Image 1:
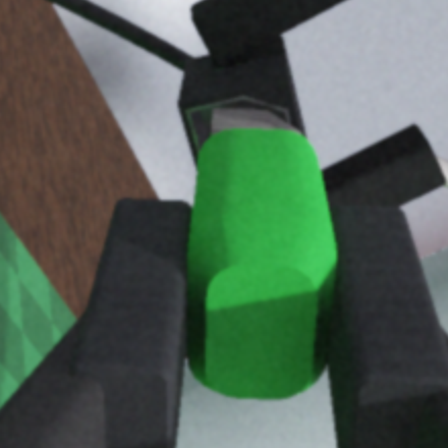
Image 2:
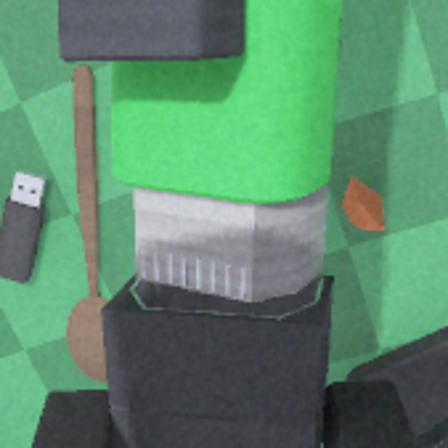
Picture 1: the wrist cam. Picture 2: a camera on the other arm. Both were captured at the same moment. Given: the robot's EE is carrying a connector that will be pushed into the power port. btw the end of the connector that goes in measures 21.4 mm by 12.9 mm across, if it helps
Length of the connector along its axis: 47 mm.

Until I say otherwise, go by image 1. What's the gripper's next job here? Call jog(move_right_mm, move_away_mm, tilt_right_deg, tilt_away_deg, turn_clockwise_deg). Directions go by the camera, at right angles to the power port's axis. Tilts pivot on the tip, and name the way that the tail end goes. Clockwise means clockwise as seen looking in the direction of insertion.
jog(-0.3, -0.5, -1, 1, -16)
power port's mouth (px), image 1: [252, 169]
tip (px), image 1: [254, 177]
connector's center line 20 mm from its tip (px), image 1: [256, 233]
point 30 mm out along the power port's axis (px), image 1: [252, 260]
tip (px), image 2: [218, 273]
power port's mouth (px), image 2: [223, 291]
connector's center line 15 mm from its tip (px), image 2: [221, 149]
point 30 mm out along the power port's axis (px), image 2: [225, 37]
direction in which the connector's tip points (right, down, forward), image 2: [-0.05, 0.88, 0.47]
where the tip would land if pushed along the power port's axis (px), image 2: [218, 291]
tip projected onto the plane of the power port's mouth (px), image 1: [254, 172]
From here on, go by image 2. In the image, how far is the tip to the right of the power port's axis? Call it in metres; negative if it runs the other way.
-0.0006
